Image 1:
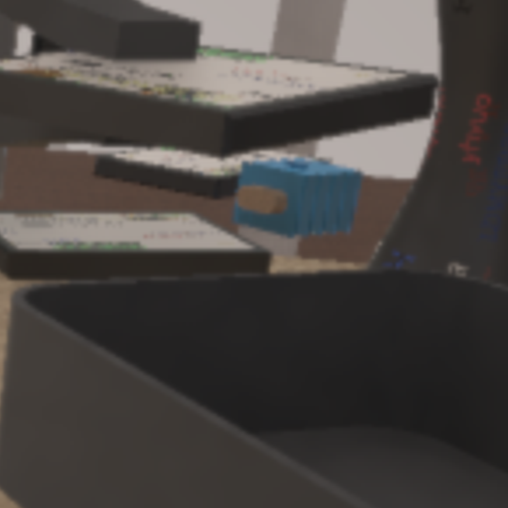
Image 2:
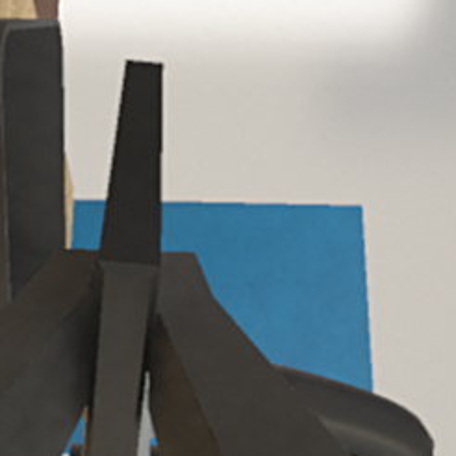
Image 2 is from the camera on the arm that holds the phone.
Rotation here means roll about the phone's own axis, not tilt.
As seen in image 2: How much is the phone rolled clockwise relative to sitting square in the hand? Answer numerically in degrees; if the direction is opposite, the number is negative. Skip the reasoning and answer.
4
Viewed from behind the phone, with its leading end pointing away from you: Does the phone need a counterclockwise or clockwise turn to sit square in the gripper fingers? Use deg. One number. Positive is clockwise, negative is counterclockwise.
-4
